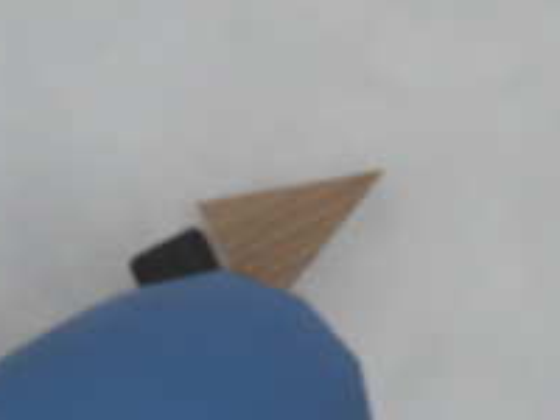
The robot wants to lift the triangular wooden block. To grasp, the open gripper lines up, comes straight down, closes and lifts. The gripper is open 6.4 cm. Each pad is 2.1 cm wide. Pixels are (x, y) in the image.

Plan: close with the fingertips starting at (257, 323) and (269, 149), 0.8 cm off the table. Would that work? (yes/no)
yes
